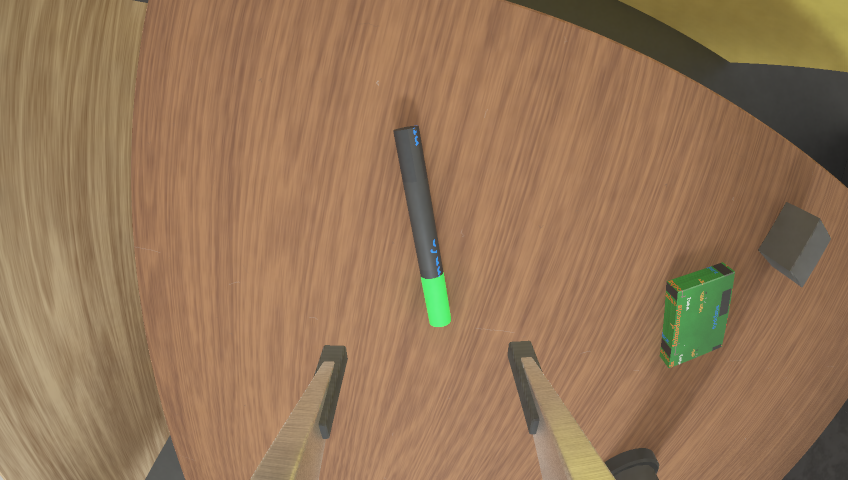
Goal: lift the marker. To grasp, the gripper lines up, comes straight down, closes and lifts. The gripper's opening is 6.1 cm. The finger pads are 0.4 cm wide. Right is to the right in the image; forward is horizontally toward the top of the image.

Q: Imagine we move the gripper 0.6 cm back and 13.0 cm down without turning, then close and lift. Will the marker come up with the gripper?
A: Yes
